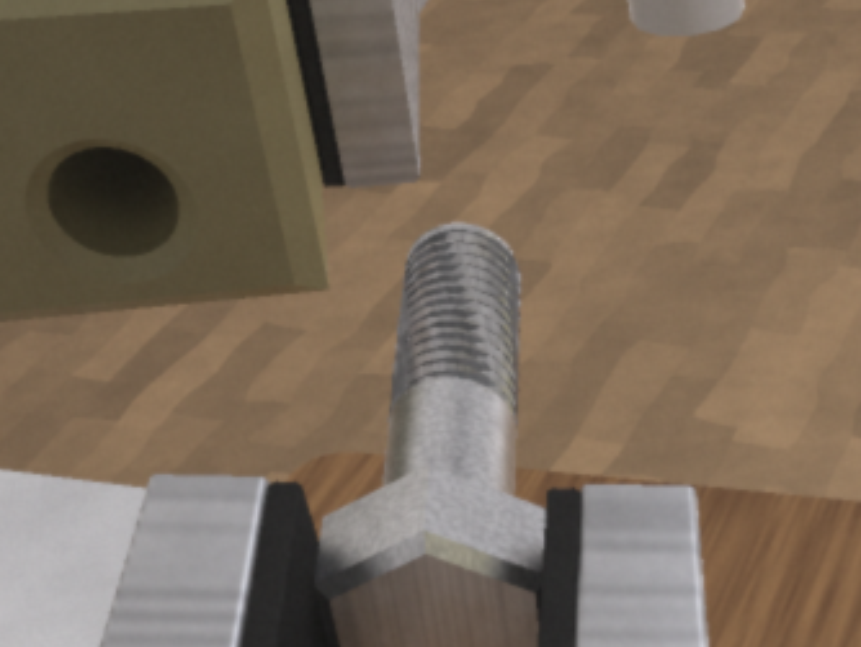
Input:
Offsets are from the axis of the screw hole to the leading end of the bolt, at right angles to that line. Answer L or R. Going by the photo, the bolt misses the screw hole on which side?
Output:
R
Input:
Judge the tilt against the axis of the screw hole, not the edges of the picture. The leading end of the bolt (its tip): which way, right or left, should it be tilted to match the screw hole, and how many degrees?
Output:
Left, 7°
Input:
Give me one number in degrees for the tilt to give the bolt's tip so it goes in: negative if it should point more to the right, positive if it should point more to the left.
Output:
+7°
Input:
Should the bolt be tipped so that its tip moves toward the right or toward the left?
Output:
Its tip should move toward the left.
